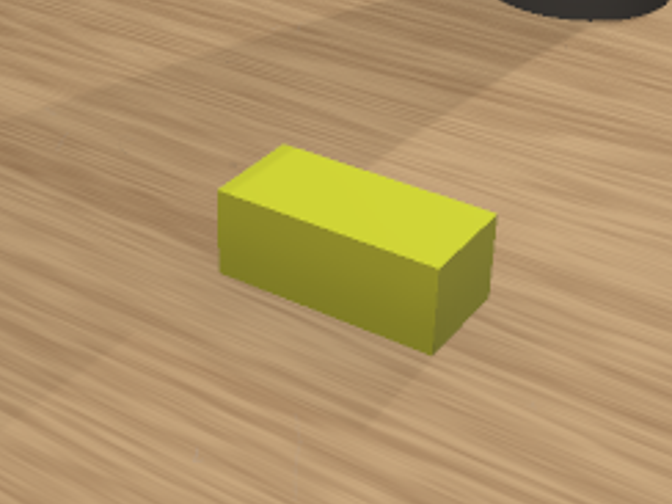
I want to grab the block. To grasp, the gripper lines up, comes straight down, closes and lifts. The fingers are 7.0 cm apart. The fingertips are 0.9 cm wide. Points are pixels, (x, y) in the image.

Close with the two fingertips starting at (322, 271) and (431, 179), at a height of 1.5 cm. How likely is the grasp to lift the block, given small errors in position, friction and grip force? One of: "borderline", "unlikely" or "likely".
borderline
